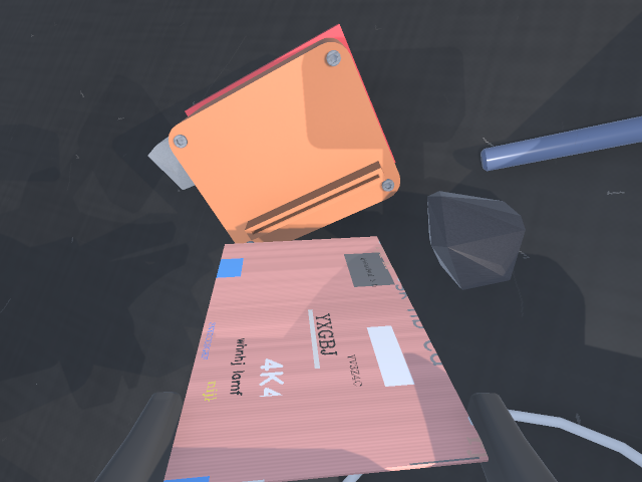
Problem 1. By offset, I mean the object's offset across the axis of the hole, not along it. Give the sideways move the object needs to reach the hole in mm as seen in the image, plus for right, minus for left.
+3.1 mm
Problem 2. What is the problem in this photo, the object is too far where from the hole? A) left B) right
A
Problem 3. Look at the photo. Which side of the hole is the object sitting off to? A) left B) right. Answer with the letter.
A
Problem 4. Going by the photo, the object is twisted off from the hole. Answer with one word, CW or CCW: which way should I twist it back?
CCW
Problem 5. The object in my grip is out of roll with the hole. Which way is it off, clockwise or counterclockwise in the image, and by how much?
Clockwise, by 26°.
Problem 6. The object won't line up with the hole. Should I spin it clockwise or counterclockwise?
Spin it 26° counterclockwise.
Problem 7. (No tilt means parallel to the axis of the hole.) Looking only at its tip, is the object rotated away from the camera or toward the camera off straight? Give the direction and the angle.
Away from the camera, 3°
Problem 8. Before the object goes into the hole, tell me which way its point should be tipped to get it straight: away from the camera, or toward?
Toward
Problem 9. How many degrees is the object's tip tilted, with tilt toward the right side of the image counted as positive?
-5°
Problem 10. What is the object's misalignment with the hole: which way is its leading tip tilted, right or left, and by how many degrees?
Left, 5 degrees
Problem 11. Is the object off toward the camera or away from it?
away
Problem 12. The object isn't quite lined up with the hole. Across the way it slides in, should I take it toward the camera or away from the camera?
toward
